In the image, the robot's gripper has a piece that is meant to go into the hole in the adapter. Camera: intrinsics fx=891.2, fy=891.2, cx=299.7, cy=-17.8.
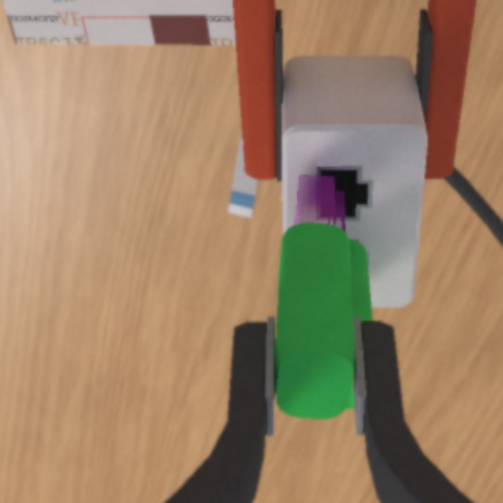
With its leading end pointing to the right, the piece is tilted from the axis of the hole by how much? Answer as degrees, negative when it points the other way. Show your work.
Leading end at (313, 199)
30 mm back along its center line: (314, 321)
If it were straight, that would be at (317, 327)
The difference has a component of 2.9 px to the left
At about 6.2 px/mm, that's 2.9 / 6.2 = 0.5 mm
Its rear end leans asin(0.5 / 30) = 1° that way, so its leading end points to the right
Final answer: 1
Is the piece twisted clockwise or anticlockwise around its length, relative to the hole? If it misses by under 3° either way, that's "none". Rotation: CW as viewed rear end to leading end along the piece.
clockwise
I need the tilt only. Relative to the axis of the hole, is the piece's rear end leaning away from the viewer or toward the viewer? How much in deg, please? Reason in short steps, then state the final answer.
If it were straight, the piece would be seen about 42° from end-on
It's seen about 40° from end-on
Its rear end leans 42 - 40 = 2° toward the viewer, so its leading end points away from the viewer
Final answer: toward, 2°
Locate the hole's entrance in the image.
(338, 193)
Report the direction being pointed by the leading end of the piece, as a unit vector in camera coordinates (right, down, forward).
[0.01, -0.44, 0.90]
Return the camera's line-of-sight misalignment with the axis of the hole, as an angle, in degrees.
42°
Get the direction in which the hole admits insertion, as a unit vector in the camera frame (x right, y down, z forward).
[-0.01, -0.48, 0.88]
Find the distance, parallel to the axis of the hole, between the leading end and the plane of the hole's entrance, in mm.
1.3 mm
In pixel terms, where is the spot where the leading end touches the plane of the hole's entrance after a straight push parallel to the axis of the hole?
(313, 194)
